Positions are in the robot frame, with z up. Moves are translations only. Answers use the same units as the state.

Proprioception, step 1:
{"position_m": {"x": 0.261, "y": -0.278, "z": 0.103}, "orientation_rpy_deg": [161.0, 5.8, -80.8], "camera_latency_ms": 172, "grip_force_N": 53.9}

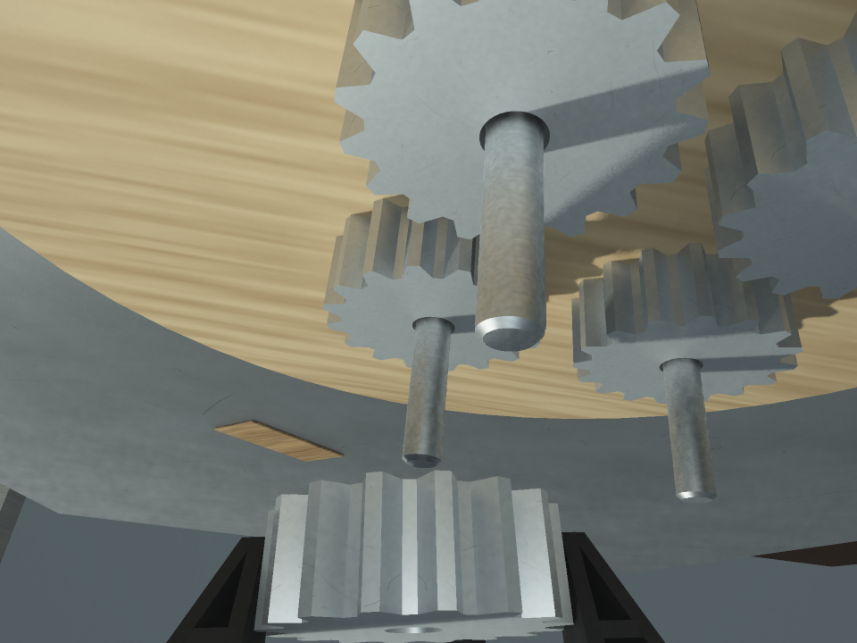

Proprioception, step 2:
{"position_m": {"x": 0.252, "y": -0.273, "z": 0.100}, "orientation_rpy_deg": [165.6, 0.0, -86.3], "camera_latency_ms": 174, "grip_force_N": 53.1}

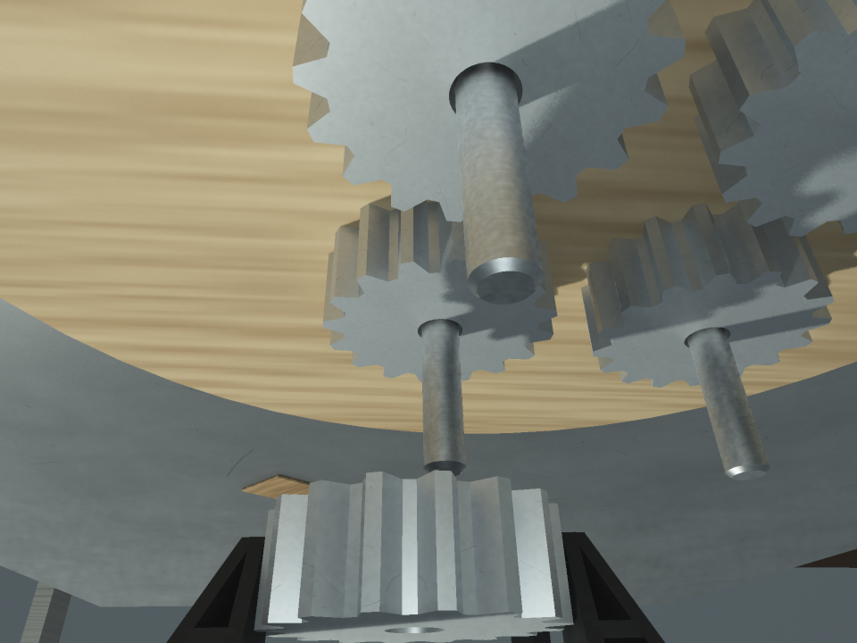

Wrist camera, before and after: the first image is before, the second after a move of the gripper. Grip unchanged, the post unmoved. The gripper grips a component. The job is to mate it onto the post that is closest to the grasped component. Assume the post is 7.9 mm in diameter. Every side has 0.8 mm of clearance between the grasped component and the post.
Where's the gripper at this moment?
{"x": 0.252, "y": -0.273, "z": 0.100}
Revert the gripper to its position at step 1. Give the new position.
{"x": 0.261, "y": -0.278, "z": 0.103}
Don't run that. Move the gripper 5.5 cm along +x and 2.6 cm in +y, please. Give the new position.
{"x": 0.307, "y": -0.247, "z": 0.100}
